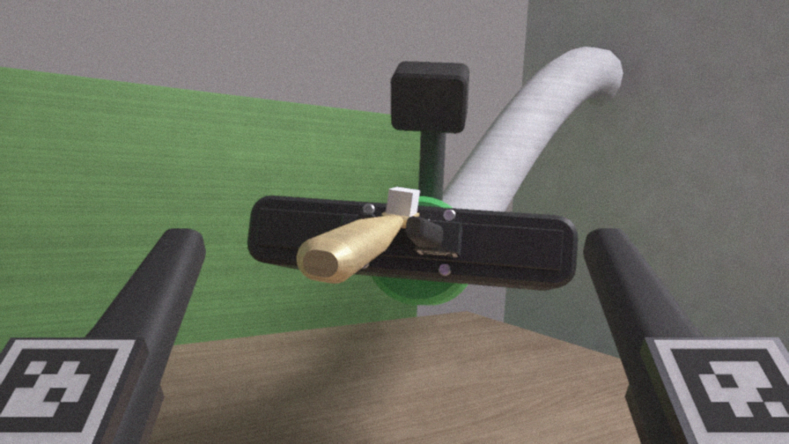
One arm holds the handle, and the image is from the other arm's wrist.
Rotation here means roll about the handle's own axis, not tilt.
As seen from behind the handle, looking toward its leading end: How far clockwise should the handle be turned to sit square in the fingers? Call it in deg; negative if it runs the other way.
5

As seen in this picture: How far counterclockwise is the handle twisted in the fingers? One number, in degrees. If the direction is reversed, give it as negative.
-5

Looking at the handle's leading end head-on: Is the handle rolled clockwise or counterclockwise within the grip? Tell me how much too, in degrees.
Clockwise, 5 degrees

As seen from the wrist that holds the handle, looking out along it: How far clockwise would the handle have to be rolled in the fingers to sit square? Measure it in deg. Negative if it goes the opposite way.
5
